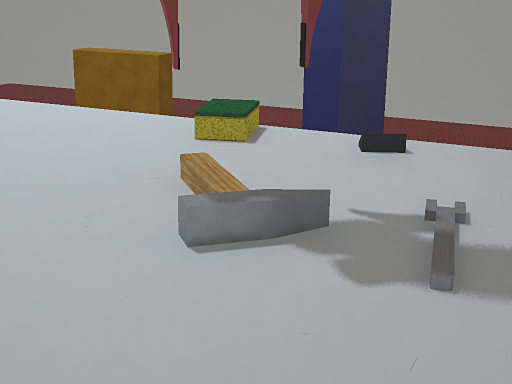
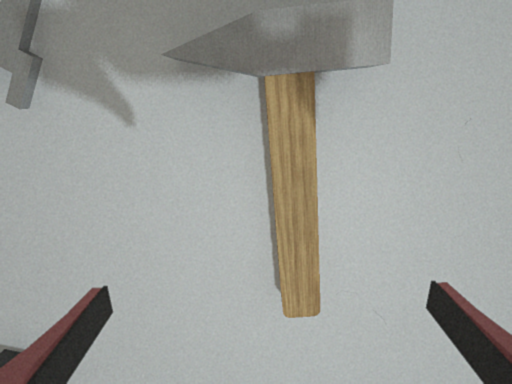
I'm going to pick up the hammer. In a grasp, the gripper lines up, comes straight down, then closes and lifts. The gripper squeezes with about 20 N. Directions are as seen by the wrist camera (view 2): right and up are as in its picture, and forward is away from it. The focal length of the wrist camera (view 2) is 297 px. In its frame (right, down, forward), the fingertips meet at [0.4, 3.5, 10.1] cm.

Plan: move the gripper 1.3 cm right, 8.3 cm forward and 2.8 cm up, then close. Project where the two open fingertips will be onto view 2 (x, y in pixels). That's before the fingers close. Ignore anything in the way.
[197, 205] and [371, 202]

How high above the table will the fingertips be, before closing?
3.0 cm

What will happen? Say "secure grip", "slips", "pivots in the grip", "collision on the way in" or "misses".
misses

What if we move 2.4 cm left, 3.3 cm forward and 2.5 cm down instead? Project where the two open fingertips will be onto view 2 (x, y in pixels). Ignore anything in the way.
[93, 327] and [331, 324]

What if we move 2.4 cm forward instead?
[138, 278] and [394, 274]

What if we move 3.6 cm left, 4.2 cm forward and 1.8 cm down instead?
[79, 305] and [301, 302]
